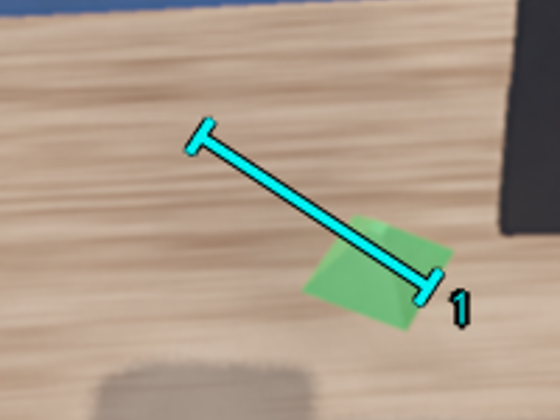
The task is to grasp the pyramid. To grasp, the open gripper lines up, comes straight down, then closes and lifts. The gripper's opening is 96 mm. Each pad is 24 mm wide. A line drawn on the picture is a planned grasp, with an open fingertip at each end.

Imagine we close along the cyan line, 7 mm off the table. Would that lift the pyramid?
No
